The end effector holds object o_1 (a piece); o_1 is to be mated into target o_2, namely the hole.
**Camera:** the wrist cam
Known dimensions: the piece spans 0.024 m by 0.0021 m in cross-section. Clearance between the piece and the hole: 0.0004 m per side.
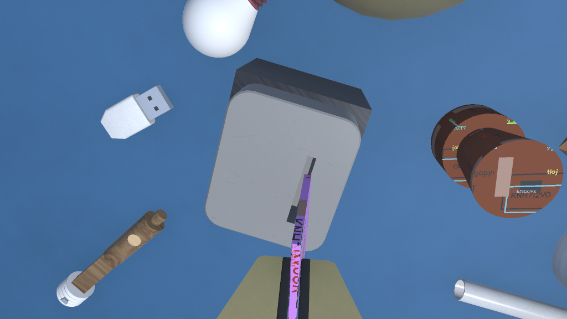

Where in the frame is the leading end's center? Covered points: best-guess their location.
(305, 207)
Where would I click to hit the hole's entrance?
(300, 191)
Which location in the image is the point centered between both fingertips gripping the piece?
(296, 263)
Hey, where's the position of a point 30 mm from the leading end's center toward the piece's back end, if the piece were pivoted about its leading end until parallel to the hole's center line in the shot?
(299, 266)
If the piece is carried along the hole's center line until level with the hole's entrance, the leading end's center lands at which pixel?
(306, 196)
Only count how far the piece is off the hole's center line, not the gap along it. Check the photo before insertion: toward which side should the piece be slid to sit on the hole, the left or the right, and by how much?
The left, 2.1 mm
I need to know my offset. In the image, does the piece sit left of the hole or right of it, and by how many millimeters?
Right of it, 2.1 mm
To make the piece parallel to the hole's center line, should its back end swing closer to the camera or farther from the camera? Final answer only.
closer
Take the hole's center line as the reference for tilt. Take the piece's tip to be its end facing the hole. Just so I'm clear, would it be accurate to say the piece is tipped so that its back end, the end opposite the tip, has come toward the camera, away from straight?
No
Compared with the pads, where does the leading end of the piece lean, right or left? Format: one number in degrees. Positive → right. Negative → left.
+4
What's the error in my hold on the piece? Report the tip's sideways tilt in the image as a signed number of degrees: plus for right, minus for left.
2°
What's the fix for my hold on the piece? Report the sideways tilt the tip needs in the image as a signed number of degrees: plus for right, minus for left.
-2°
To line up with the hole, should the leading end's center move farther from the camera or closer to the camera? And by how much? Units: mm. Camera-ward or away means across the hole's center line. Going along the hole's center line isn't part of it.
closer, 1.7 mm
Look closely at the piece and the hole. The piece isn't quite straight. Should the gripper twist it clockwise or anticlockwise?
clockwise
